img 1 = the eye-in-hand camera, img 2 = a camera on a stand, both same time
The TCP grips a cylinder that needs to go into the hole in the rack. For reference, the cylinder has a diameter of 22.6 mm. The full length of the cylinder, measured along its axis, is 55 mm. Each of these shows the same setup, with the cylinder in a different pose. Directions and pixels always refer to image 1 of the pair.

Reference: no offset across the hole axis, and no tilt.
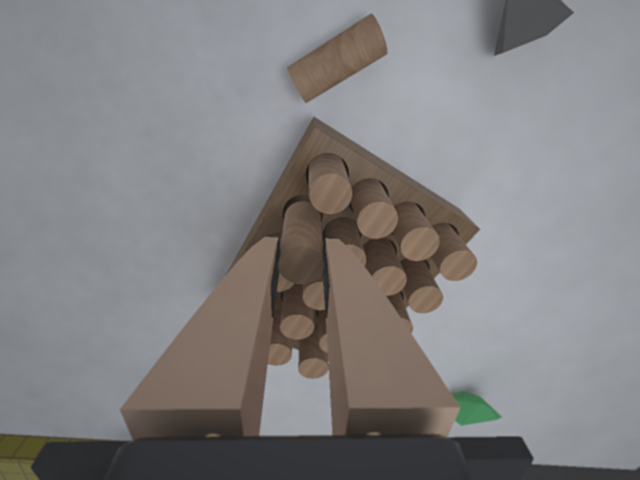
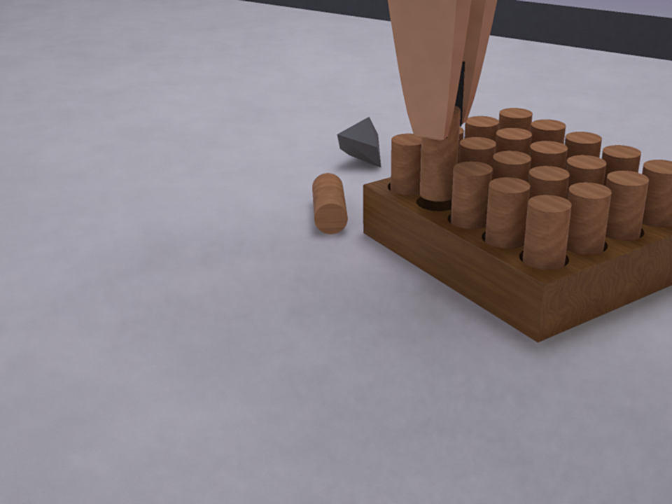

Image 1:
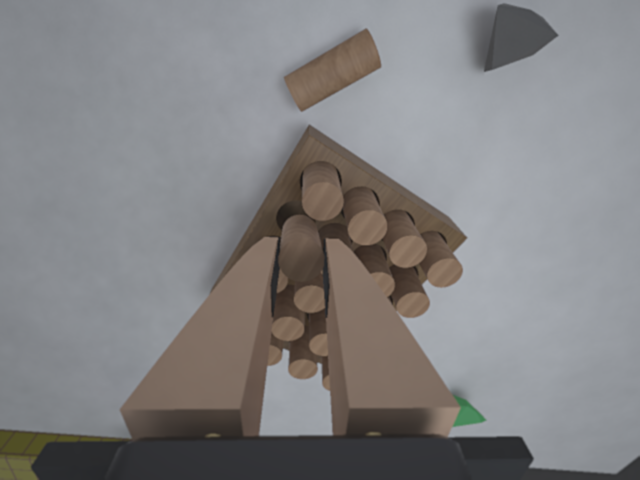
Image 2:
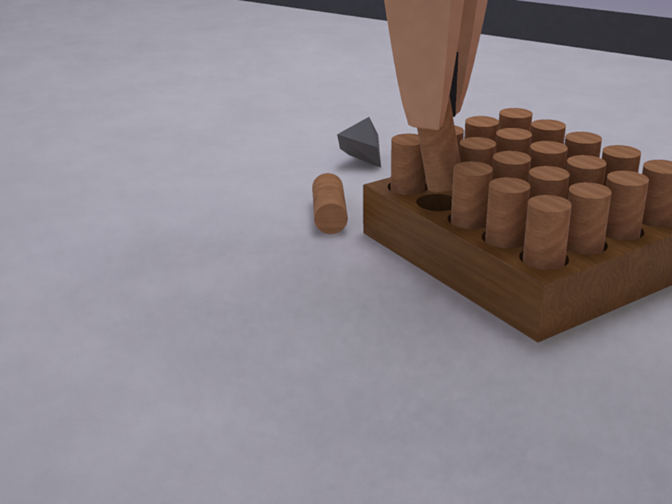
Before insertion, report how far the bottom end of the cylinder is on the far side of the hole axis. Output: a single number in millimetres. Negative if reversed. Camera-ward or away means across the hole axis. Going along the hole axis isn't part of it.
3.8

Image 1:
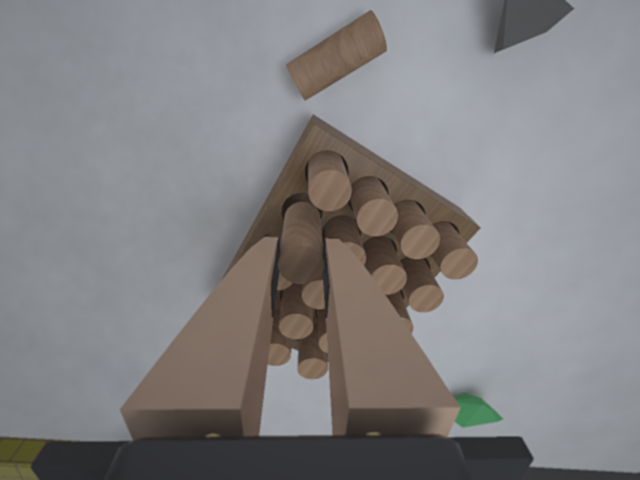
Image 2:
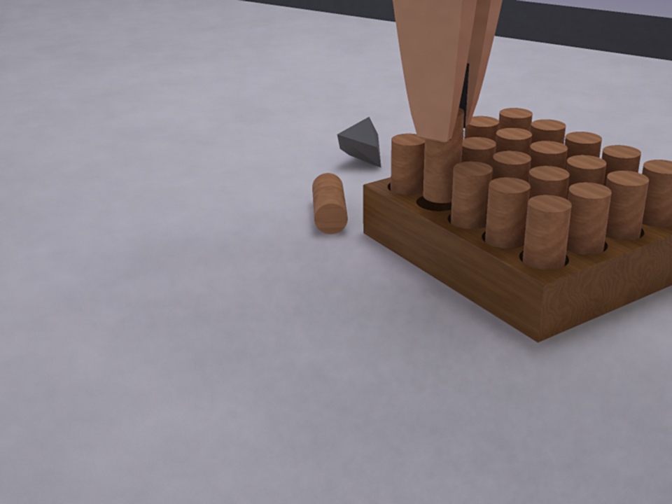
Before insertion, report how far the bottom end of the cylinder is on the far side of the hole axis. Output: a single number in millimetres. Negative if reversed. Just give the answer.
2.1

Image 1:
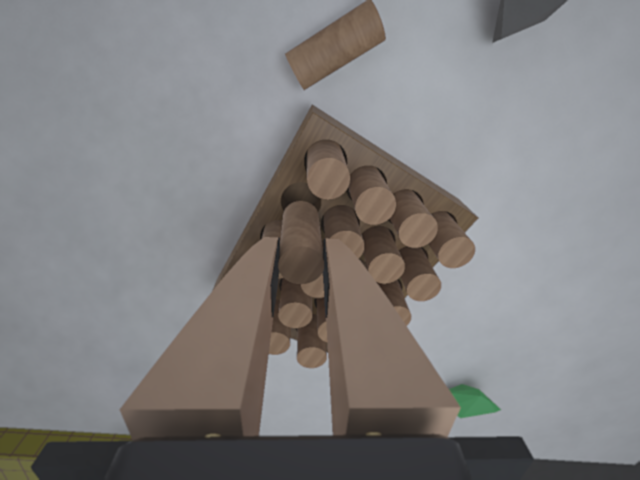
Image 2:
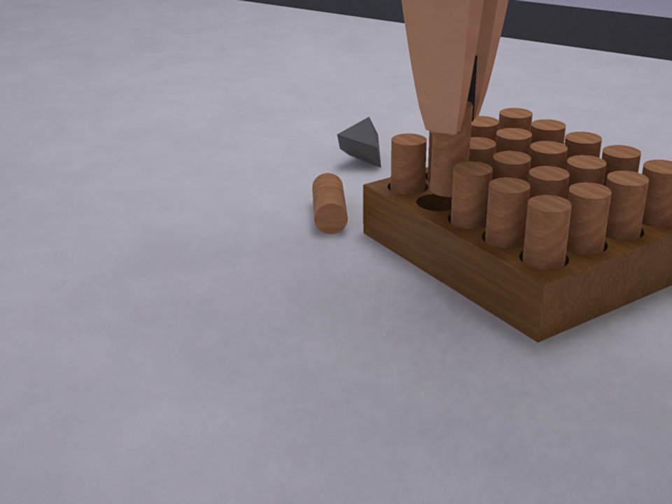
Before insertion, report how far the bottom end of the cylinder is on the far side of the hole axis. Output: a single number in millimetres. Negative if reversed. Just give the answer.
6.7

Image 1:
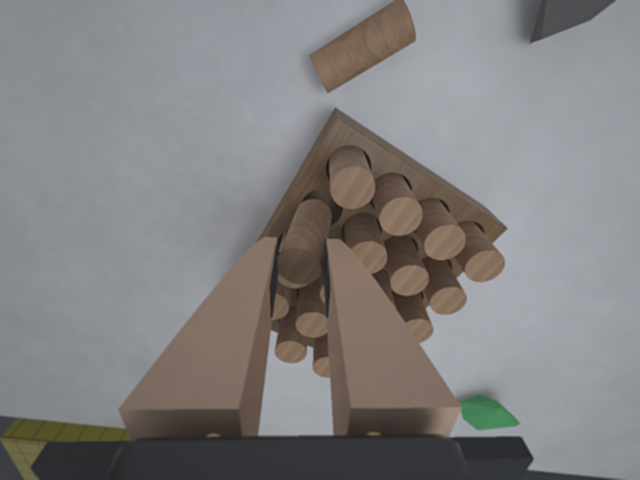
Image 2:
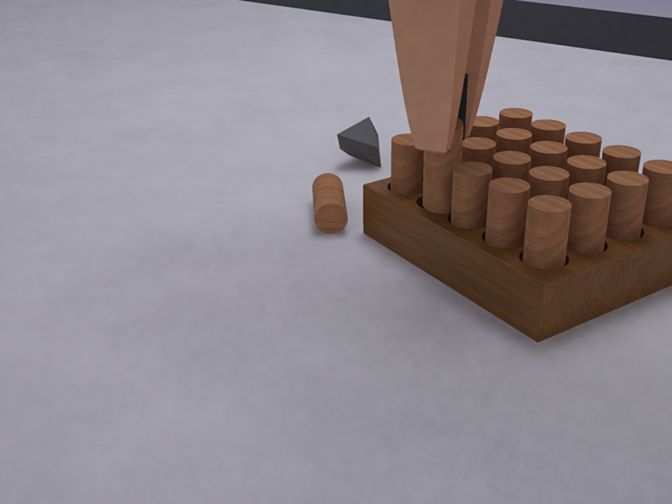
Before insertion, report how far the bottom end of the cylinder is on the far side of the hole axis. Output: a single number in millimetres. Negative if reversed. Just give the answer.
4.2

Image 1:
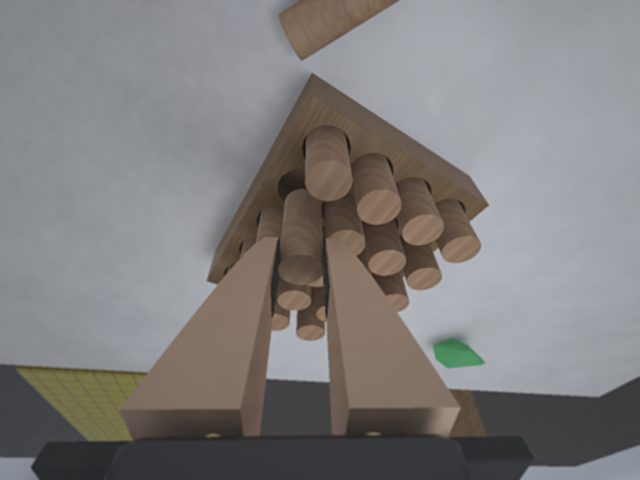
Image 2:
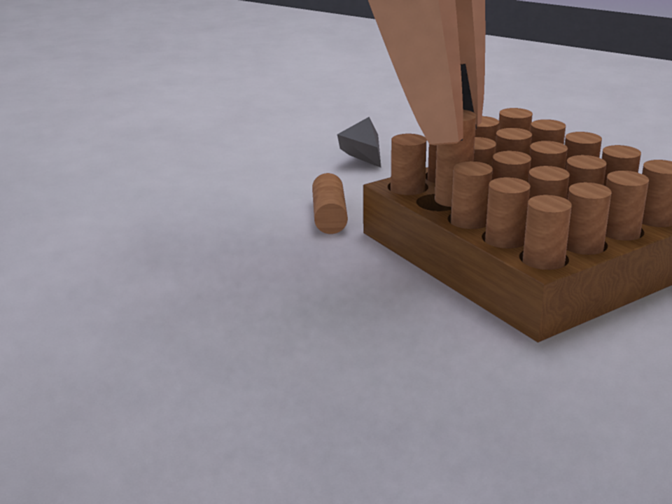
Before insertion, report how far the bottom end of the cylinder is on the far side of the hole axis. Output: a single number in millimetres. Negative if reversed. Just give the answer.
9.2
